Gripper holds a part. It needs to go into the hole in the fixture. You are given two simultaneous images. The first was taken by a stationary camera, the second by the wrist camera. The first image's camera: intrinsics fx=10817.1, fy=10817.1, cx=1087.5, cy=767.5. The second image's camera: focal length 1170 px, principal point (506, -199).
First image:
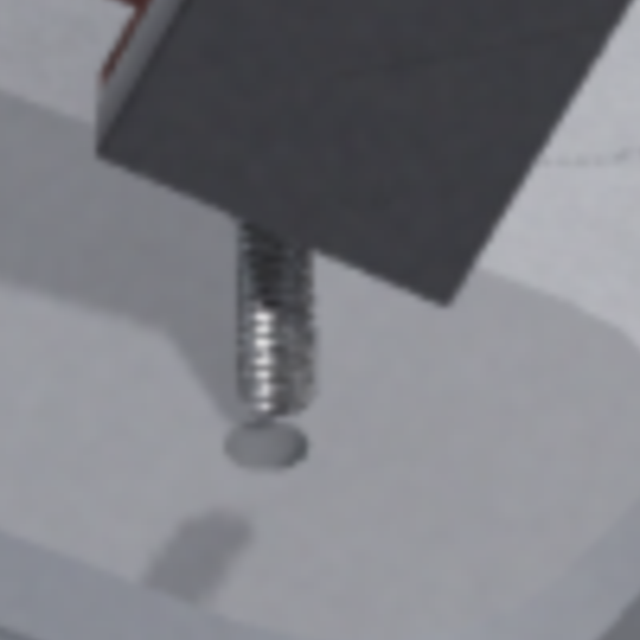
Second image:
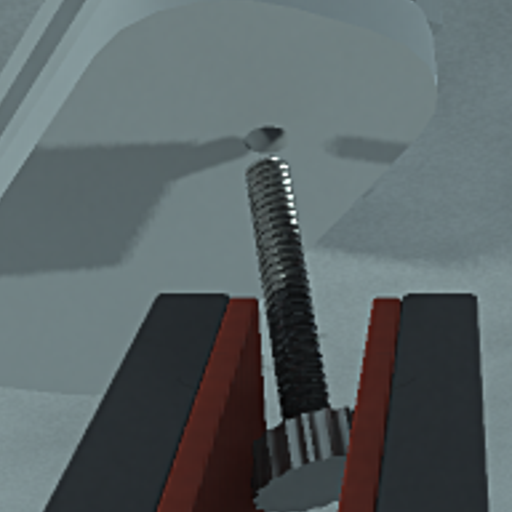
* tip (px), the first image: (277, 393)
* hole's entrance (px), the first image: (266, 445)
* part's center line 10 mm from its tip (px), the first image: (274, 255)
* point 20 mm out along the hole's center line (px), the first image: (262, 125)
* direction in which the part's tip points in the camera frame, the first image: [-0.04, 0.67, 0.74]
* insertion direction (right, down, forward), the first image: [-0.04, 0.78, 0.63]
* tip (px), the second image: (266, 168)
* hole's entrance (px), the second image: (267, 140)
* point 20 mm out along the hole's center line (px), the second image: (262, 355)
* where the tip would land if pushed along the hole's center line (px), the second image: (267, 136)
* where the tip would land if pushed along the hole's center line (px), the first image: (278, 446)

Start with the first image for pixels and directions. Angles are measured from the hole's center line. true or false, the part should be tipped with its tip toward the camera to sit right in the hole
true

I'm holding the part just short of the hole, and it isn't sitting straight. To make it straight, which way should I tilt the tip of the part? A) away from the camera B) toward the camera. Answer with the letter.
B

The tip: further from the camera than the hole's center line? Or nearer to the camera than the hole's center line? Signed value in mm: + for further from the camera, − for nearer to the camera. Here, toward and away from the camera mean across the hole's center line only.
0
